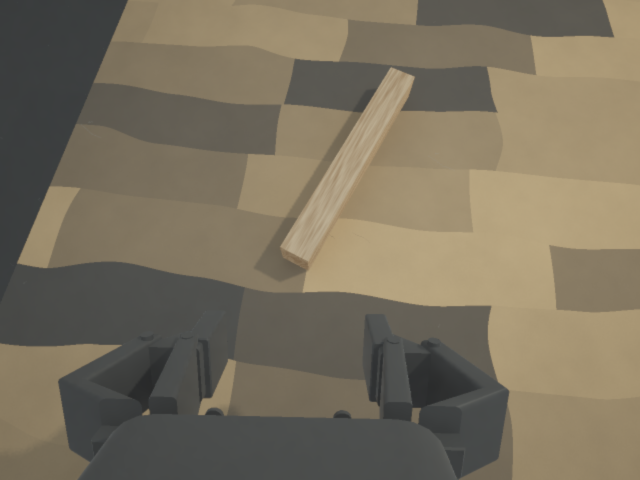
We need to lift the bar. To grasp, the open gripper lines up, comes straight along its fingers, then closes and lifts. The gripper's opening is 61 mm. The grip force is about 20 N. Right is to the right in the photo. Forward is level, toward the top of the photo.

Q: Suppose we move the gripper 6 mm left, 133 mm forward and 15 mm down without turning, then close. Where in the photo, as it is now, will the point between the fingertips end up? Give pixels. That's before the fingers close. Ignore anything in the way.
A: [291, 119]

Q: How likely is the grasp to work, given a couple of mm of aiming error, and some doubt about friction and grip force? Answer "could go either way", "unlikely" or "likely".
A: unlikely

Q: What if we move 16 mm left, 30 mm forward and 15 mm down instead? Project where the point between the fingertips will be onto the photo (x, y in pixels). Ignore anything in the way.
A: [266, 282]

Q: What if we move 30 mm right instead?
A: [361, 338]

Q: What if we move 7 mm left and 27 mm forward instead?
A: [282, 280]

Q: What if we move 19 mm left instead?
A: [253, 338]

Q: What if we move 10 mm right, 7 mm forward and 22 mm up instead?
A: [318, 314]

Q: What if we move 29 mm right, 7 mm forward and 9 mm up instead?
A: [361, 320]
